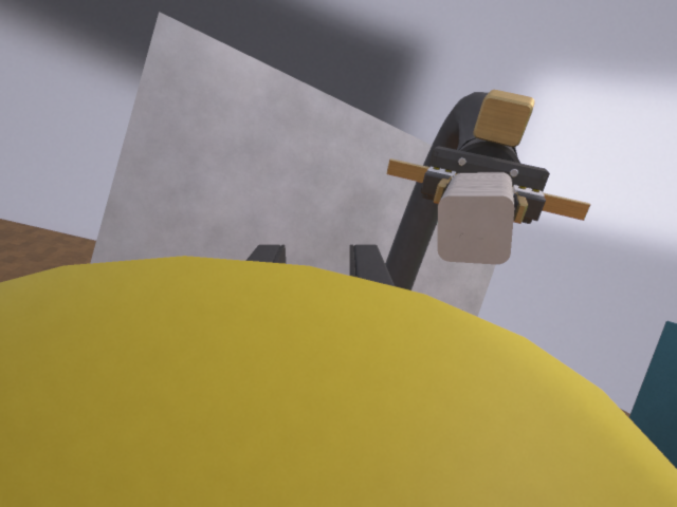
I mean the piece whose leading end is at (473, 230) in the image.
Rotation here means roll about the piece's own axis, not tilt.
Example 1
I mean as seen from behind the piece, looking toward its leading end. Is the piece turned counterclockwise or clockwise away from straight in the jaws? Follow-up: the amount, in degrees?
clockwise, 14°
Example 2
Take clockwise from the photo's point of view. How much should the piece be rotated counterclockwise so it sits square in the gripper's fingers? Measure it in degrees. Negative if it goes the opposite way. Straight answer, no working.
-14
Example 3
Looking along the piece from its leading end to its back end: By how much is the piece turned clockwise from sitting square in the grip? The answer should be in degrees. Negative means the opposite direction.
-14
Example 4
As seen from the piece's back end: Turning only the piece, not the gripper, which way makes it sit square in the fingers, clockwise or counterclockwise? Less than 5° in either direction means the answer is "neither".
counterclockwise
